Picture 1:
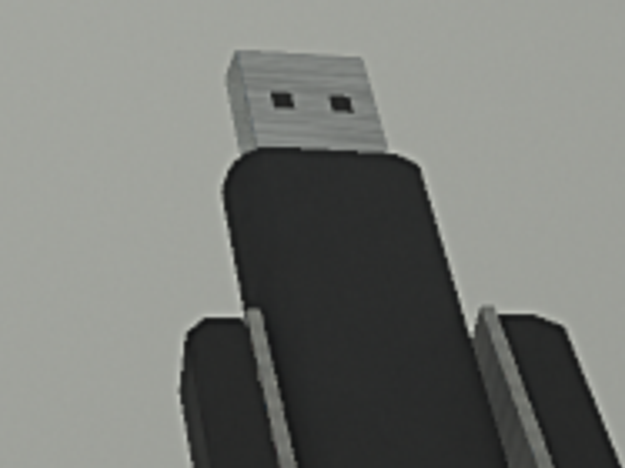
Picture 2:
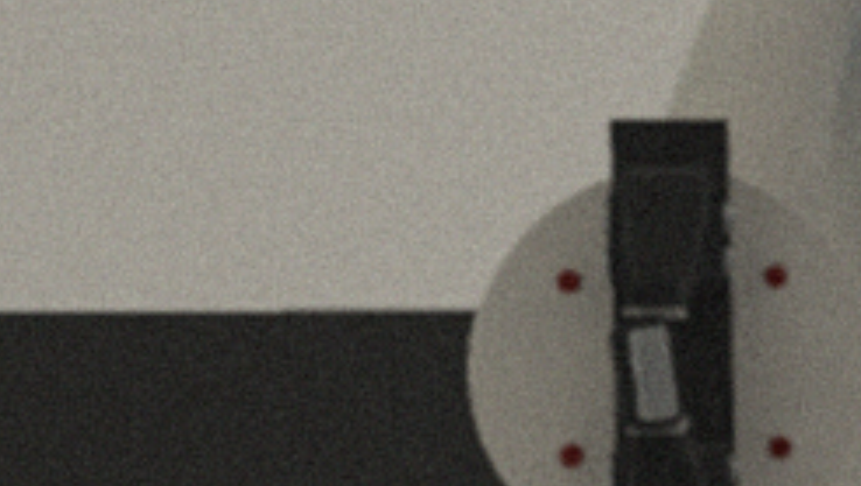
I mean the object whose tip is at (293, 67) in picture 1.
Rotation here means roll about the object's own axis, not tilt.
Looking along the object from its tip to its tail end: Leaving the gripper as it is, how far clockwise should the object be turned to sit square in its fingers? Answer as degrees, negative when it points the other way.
7
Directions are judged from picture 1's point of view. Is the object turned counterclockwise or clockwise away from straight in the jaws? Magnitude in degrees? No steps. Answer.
Clockwise, 7 degrees
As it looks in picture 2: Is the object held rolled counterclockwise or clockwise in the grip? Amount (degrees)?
Counterclockwise, 7 degrees
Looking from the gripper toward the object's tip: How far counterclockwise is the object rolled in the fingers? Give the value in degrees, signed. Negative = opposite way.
-7
